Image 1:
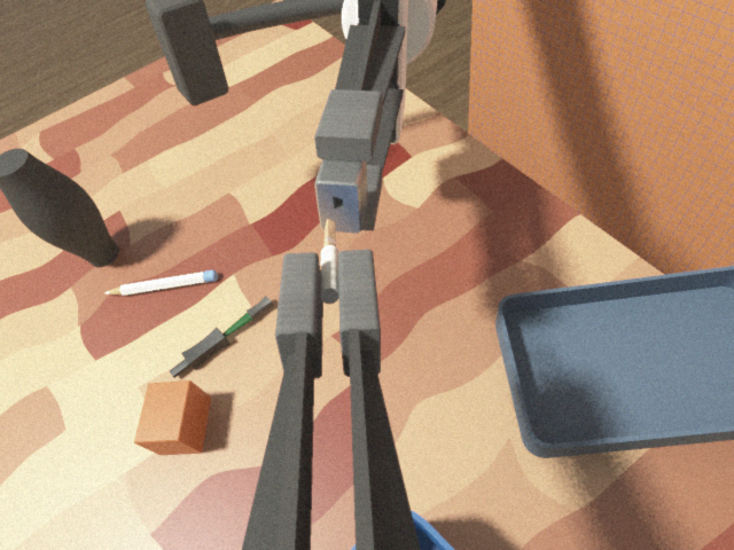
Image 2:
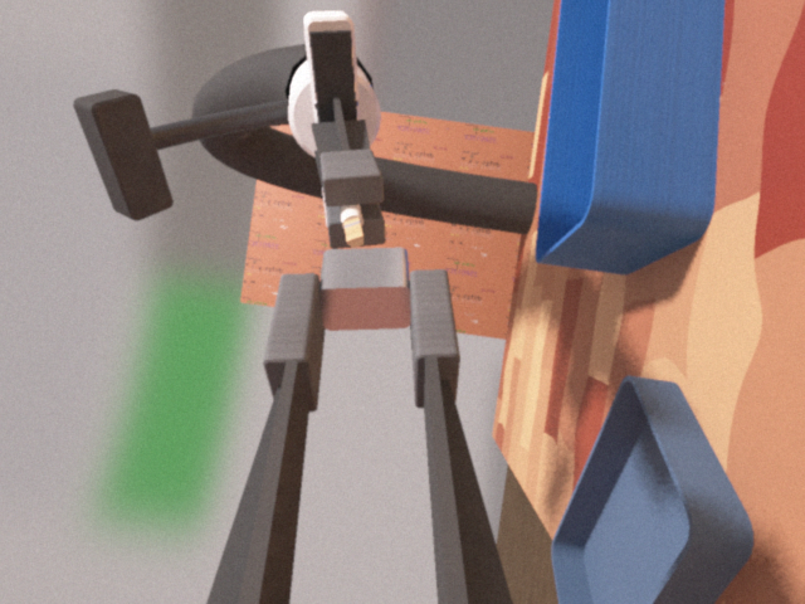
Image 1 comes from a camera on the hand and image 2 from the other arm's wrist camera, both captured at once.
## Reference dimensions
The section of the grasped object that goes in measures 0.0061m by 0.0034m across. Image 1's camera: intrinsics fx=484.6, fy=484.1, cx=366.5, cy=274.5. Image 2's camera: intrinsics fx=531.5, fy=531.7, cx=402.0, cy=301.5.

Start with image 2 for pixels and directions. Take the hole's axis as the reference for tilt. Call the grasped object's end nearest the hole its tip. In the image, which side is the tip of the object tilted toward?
Right
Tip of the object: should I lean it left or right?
Left.
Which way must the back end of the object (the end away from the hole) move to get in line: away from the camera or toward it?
Toward it
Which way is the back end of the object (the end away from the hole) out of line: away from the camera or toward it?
Away from the camera
